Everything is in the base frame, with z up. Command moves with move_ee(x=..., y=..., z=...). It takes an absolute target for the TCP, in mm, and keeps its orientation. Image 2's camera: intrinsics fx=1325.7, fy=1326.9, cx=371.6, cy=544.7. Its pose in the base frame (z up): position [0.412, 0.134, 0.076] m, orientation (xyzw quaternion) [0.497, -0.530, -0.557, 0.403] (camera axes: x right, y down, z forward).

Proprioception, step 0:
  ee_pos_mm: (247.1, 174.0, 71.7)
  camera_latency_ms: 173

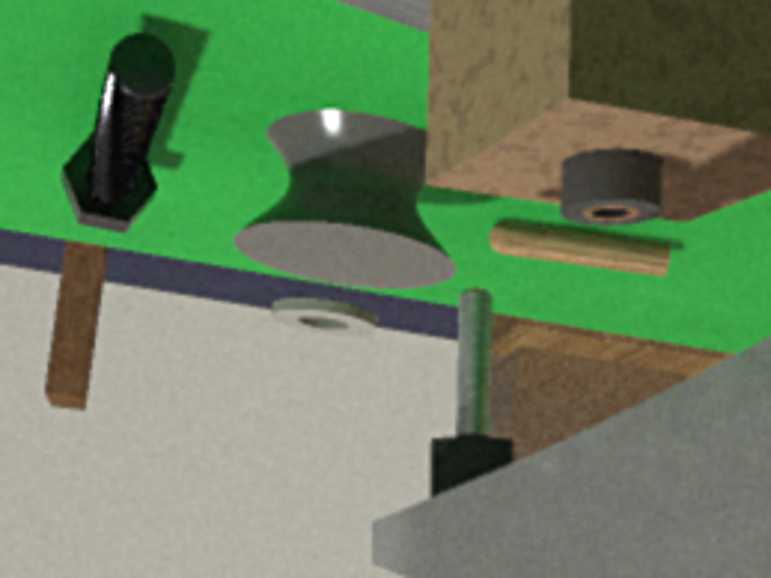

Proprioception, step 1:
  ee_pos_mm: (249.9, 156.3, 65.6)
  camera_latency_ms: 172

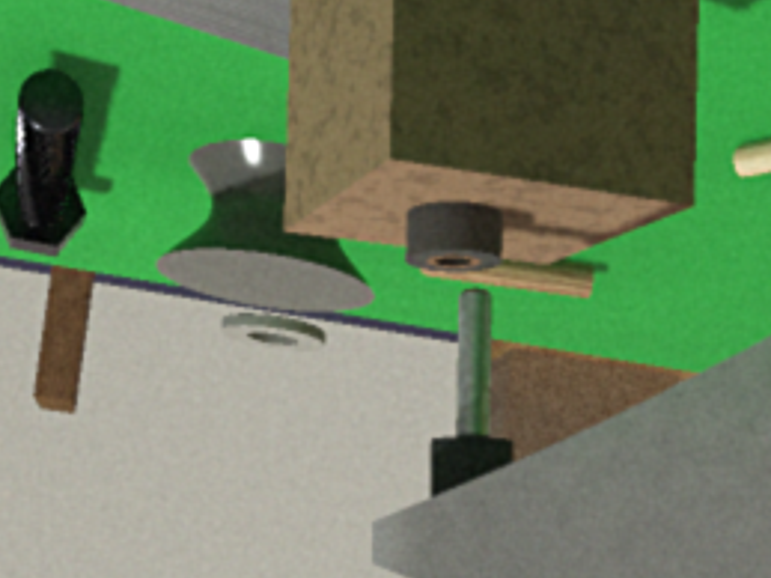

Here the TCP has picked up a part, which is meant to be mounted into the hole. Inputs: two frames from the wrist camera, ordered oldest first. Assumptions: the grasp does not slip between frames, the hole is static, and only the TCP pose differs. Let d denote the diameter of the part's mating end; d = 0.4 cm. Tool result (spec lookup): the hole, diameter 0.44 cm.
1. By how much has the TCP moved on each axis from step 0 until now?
(2.8, -17.7, -6.1)

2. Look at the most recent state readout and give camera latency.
172 ms

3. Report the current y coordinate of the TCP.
156.3
